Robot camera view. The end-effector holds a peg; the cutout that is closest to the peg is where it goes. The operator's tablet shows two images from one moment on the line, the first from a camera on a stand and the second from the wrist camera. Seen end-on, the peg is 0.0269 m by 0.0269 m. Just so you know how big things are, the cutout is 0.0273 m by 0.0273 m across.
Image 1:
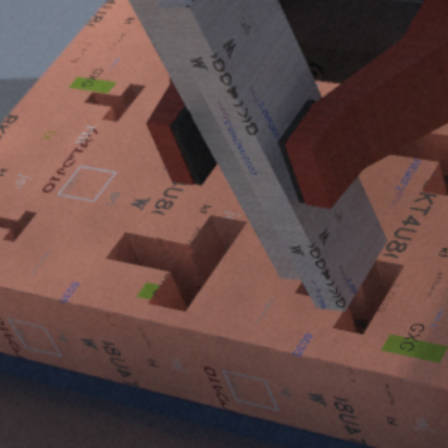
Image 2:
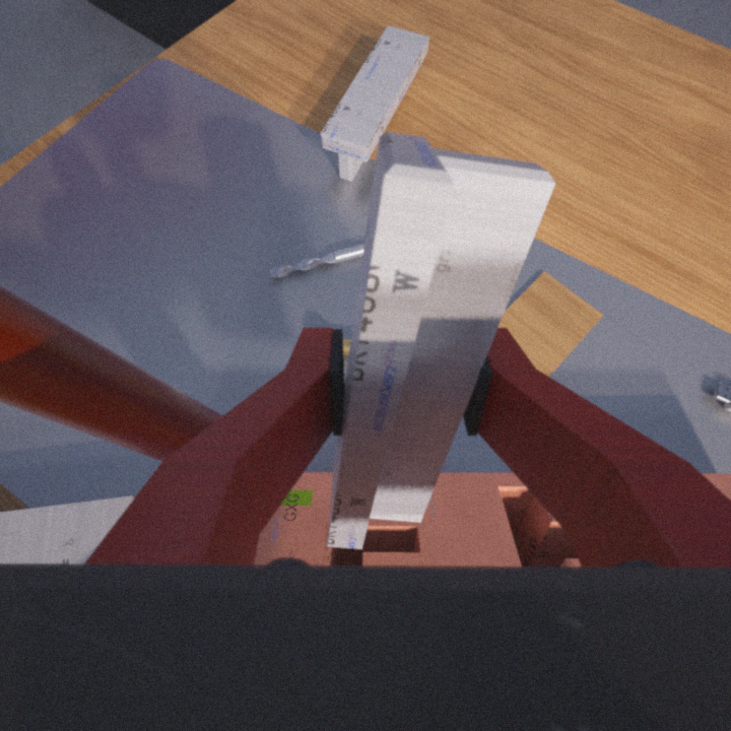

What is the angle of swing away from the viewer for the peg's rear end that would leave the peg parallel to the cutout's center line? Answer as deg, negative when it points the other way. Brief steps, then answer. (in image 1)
If it were straight, the peg would be seen about 47° from end-on
It's seen about 52° from end-on
Its rear end leans 52 - 47 = 5° away from the viewer, so its tip points toward the viewer
So: -5
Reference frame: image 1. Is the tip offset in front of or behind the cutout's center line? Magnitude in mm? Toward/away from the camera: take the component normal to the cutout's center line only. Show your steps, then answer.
Image 1: tip at (327, 274), cutout at (342, 290)
Image 2: tip at (374, 508), cutout at (375, 539)
Let g be the gap along the axis, d the offset away from image 1's camera, and s the offset to the right in image 1
s ≈ -2.3 mm
In image 1 it looks 5.5 mm out along the axis: 0.73 g + 0.69 d = 5.5
In image 2 it looks 8.4 mm out along the axis: 0.47 g - 0.64 d - 0.61 s = 8.4
Solving: g = 10.5 mm, d = -3.2 mm
So: 3.2 mm in front
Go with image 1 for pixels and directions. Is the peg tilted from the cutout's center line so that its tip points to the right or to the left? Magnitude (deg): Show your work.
Tip at (327, 274)
50 mm back along its center line: (255, 133)
If it were straight, that would be at (278, 134)
The difference has a component of 21.4 px to the left
At about 3.99 px/mm, that's 21.4 / 3.99 = 5.4 mm
Its rear end leans asin(5.4 / 50) = 6° that way, so its tip points to the right
So: 6 deg right
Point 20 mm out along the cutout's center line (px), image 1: (324, 240)
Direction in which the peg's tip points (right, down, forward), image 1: [0.34, 0.62, 0.71]
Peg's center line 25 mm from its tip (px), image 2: (388, 455)
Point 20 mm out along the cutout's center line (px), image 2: (376, 502)
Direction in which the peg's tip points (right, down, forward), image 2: [-0.13, 0.78, 0.61]
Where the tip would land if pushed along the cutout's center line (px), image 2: (374, 527)
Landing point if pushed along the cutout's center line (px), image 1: (336, 300)
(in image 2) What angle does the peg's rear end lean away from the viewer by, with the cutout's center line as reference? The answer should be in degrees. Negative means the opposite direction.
1
